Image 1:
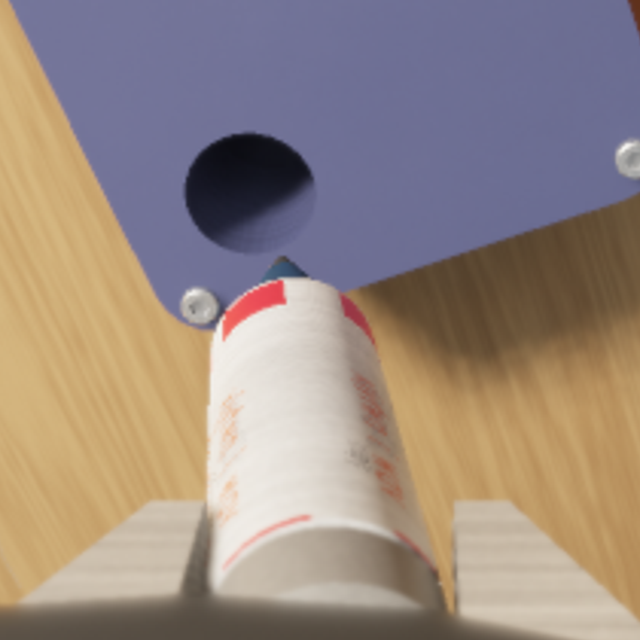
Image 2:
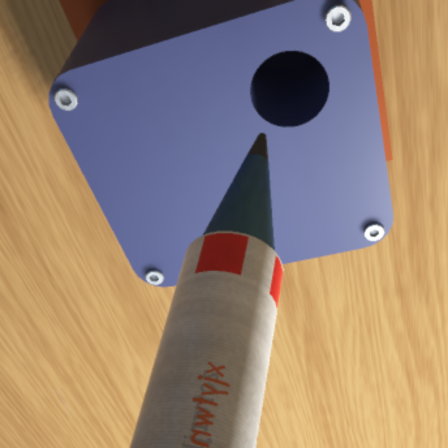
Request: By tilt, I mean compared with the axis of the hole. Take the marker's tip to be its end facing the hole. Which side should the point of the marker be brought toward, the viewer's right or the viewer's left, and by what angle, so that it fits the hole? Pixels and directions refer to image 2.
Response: The viewer's left, 8°
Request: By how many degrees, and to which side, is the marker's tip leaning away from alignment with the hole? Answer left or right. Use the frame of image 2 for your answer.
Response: 8 degrees, right
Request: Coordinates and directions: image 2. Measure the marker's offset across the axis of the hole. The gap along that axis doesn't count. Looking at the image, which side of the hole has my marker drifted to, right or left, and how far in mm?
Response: Left, 5.9 mm
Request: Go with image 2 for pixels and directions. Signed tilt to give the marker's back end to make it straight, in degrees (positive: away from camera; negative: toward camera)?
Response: -9°
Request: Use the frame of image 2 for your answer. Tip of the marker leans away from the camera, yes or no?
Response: No
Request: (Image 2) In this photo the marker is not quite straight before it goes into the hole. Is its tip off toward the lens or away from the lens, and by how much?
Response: Toward the lens, 9°
